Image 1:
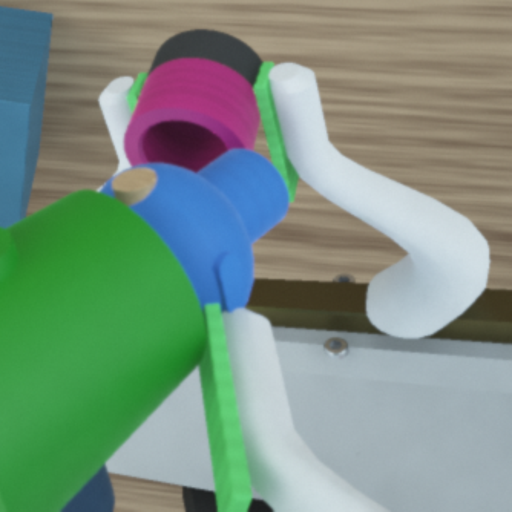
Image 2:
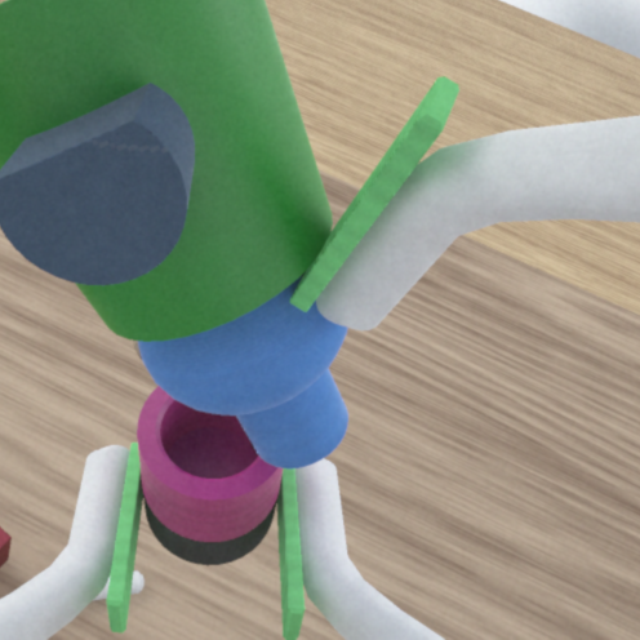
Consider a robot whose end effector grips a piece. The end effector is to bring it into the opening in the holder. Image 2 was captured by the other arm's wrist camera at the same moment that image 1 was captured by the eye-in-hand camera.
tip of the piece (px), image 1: (255, 184)
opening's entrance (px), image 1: (184, 155)
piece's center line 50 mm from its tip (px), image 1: (36, 348)
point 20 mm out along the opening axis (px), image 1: (159, 239)
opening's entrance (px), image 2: (213, 427)
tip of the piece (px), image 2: (302, 430)
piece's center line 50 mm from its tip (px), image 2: (148, 131)
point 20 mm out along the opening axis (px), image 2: (216, 347)
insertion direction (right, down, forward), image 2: [-0.03, 0.71, 0.70]
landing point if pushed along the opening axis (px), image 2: (298, 447)
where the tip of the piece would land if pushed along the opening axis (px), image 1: (259, 165)
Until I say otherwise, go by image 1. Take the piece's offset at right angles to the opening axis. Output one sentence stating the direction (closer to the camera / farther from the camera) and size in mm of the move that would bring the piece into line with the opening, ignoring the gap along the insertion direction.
Move it 2.8 mm farther from the camera.
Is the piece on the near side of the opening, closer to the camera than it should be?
Yes
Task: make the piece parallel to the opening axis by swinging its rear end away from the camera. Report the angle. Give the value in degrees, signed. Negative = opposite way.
2.2
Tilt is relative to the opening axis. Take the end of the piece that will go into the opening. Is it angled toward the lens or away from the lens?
Away from the lens
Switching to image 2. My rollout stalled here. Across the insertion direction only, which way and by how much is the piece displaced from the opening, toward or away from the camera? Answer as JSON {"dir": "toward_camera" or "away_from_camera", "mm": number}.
{"dir": "toward_camera", "mm": 1.3}
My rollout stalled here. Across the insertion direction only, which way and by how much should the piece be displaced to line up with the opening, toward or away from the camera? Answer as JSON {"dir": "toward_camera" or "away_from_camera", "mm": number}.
{"dir": "away_from_camera", "mm": 1.3}
